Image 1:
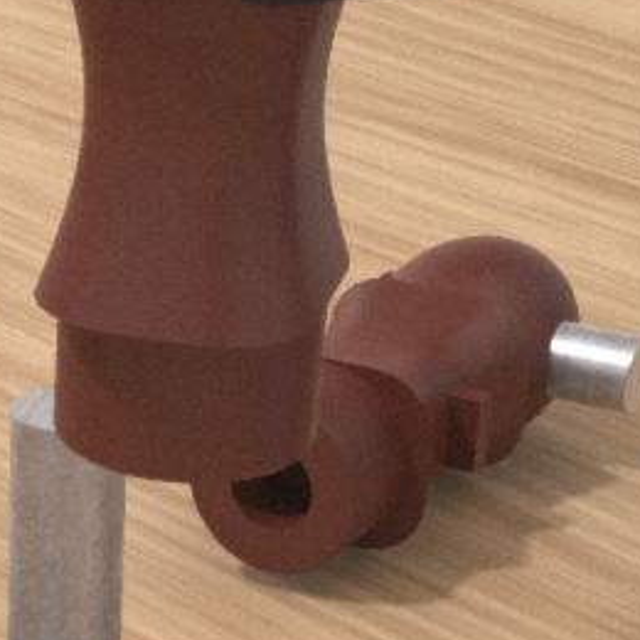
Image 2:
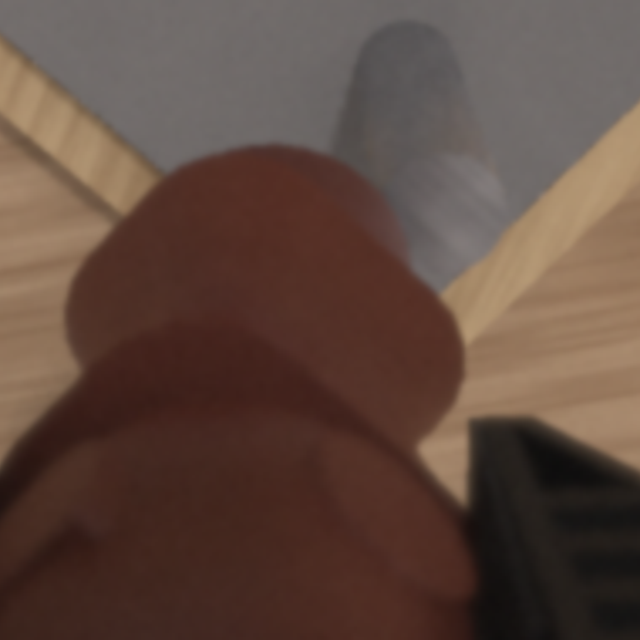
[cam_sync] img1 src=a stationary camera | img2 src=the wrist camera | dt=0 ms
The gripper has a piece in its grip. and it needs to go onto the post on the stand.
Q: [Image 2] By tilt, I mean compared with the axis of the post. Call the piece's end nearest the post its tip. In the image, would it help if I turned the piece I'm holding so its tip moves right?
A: No
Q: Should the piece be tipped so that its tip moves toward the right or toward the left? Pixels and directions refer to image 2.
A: Its tip should move toward the left.
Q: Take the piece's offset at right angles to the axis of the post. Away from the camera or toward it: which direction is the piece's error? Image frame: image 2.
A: Away from the camera.
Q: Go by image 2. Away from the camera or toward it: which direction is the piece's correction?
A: Toward the camera.
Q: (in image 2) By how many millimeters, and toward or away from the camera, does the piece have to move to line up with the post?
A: 2.2 mm toward the camera.
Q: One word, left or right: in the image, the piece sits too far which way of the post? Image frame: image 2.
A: left
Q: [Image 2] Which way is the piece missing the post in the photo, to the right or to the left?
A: It's missing it to the left.
